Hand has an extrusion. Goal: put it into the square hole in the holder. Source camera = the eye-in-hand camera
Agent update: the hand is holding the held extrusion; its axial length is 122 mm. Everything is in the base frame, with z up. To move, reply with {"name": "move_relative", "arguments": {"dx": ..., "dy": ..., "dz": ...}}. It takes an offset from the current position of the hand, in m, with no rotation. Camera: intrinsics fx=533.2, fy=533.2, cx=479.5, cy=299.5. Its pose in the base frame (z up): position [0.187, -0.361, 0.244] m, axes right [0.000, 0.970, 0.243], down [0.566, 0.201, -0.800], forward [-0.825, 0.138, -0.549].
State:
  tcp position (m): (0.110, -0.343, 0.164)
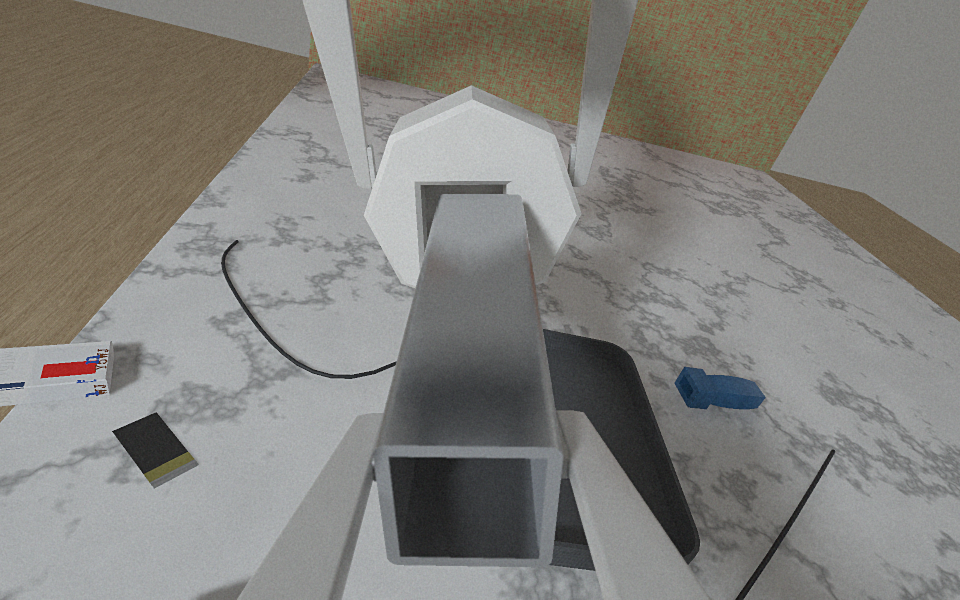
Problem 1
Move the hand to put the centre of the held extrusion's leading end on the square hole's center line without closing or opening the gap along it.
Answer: {"name": "move_relative", "arguments": {"dx": 0.000, "dy": -0.006, "dz": -0.002}}
